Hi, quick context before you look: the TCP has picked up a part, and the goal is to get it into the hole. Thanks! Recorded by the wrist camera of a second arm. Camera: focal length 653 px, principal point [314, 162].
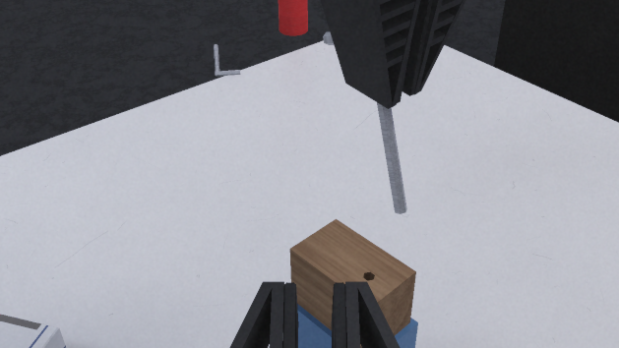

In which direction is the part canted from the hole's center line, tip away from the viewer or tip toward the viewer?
Toward
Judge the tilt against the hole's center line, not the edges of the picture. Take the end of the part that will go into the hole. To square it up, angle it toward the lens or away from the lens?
Away from the lens
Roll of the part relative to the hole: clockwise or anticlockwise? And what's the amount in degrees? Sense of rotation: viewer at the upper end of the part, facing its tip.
Hard to tell from this view: somewhere between 11 deg clockwise and 17 deg anticlockwise. A closer look or another angle would help.
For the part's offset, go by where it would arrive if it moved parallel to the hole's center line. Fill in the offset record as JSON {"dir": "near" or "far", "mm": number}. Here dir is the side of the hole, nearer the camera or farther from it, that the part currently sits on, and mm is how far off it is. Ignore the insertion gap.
{"dir": "near", "mm": 5.7}
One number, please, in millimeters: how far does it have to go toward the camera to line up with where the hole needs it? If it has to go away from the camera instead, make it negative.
-5.7 mm
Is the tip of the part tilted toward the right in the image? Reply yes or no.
yes
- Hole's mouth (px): [368, 276]
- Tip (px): [401, 211]
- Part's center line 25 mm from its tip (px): [387, 123]
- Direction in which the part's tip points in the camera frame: [0.19, 0.93, 0.32]
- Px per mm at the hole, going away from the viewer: 2.4
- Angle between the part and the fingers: 26 deg
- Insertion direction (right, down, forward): [0.00, 0.81, 0.58]
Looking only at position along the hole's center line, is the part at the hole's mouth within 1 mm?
No
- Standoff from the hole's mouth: 31.3 mm
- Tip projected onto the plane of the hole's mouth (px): [393, 292]
